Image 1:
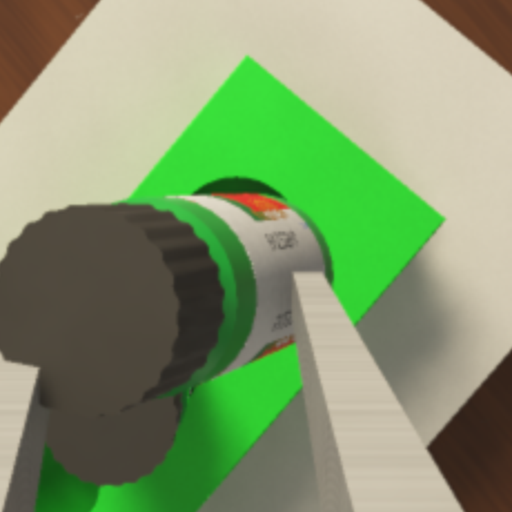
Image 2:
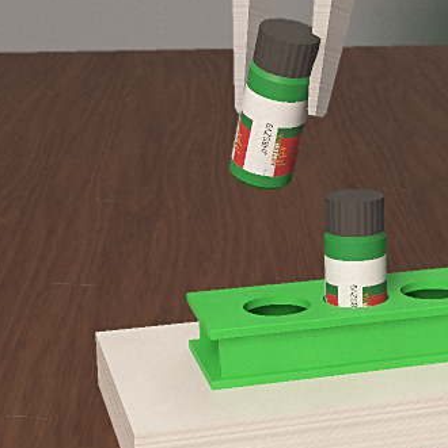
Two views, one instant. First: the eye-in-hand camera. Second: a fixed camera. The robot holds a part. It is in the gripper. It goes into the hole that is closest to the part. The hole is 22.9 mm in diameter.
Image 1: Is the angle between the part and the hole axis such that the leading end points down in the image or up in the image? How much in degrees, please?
Down, 4°
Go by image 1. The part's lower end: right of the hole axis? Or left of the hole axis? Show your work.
Leading end at (262, 271), hole at (236, 241)
Gap along the axis ≈ 44.8 mm
Pushed straight in, it lands at (261, 233)
Its miss has a component of 25.3 px right
Scale that way ≈ 5.74 px/mm
Offset = 25.3 / 5.74 = 4.4 mm
=> Right
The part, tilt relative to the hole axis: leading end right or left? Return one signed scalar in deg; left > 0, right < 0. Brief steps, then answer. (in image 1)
Leading end at (262, 271)
50 mm back along its center line: (98, 307)
If it were straight, that would be at (263, 351)
The difference has a component of 166.1 px left
At about 10.43 px/mm, that's 166.1 / 10.43 = 15.9 mm
Its tail end leans asin(15.9 / 50) = 19° that way, so its leading end points right
=> -19
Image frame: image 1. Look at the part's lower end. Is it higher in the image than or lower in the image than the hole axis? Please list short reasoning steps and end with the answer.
Leading end at (262, 271), hole at (236, 241)
Gap along the axis ≈ 44.8 mm
Pushed straight in, it lands at (261, 233)
Its miss has a component of 8.8 px up in the image
Scale that way ≈ 5.71 px/mm
Offset = 8.8 / 5.71 = 1.5 mm
=> Higher
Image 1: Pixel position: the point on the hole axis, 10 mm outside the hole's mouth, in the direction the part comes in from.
(235, 249)
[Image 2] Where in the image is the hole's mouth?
(277, 305)
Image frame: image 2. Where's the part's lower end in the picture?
(260, 177)
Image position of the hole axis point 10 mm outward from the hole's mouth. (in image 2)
(276, 277)
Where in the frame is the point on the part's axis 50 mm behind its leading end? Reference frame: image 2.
(288, 41)
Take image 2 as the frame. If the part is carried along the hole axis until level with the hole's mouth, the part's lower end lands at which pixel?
(263, 304)
